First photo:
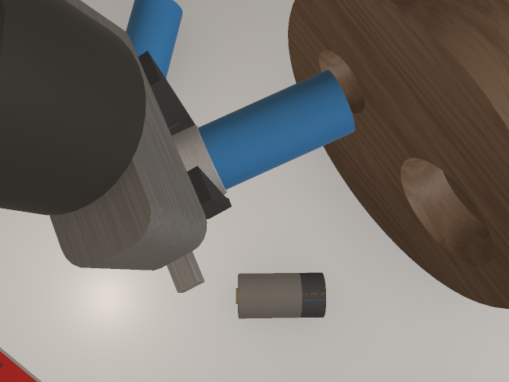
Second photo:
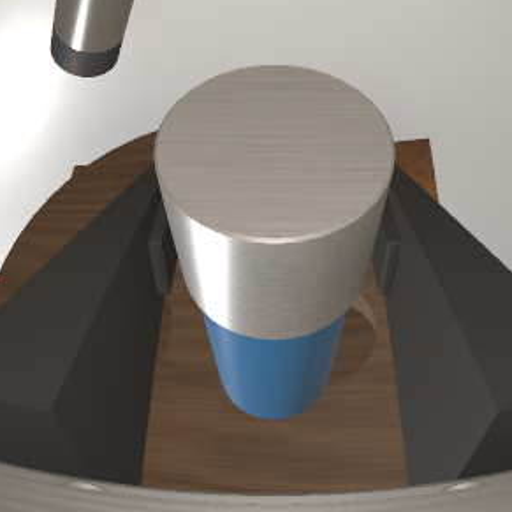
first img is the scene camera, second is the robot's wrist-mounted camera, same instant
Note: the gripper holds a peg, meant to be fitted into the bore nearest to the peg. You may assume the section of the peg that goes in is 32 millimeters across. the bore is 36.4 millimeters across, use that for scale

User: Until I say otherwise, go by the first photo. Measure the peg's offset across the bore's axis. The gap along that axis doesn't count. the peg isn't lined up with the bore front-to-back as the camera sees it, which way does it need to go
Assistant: back, away from the camera

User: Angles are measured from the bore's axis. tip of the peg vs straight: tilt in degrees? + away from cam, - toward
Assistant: -10.9°

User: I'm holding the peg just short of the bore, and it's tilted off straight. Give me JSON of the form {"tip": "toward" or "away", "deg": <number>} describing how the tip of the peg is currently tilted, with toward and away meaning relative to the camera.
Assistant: {"tip": "toward", "deg": 10.9}

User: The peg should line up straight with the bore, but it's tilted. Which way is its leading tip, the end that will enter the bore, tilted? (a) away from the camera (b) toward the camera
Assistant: b

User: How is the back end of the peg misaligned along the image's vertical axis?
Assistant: Tilted up

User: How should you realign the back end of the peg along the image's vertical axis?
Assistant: Tilt it down

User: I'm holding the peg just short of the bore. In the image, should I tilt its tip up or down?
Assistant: Up

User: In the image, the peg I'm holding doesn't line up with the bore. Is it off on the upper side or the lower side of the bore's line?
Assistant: lower

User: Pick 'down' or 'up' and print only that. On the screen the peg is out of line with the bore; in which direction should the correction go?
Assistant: up

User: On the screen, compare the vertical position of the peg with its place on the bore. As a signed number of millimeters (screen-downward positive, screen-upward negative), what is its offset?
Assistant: +7 mm
